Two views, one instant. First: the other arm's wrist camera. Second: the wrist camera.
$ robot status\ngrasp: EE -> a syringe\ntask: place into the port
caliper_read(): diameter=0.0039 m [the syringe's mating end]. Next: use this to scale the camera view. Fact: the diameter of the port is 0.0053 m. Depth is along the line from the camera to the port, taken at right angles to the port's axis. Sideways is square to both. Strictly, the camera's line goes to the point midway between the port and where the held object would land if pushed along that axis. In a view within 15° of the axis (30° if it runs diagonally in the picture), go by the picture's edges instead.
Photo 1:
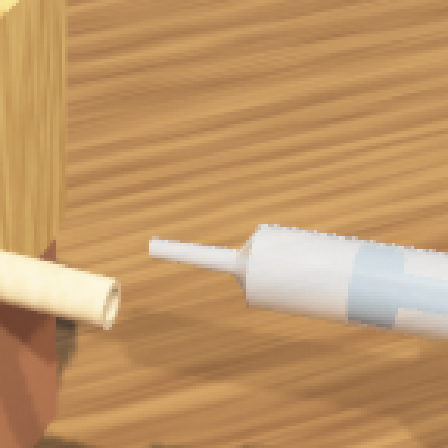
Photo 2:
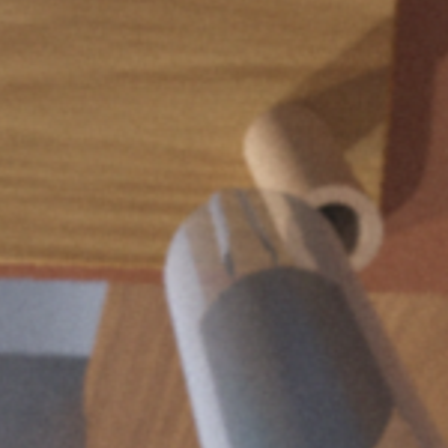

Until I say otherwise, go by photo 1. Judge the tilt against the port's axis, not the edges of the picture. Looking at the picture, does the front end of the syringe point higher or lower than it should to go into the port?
lower

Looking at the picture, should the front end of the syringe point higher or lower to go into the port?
higher

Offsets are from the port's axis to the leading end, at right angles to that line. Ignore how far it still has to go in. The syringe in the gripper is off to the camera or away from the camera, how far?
To the camera, 2.5 mm.

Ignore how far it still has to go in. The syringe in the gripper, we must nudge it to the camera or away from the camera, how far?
Away from the camera, 2.5 mm.

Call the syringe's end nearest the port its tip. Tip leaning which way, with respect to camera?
Toward the camera.

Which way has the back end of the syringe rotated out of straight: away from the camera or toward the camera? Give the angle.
Away from the camera, 2°
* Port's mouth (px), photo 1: (111, 304)
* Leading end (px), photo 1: (151, 248)
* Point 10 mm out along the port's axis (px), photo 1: (171, 320)
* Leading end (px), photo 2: (230, 205)
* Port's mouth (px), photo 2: (333, 232)
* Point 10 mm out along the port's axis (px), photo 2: (359, 281)
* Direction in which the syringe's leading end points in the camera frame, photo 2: [0.02, -0.10, 0.99]
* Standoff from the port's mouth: 4.9 mm
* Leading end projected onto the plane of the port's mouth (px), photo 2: (221, 183)
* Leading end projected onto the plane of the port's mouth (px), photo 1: (122, 241)
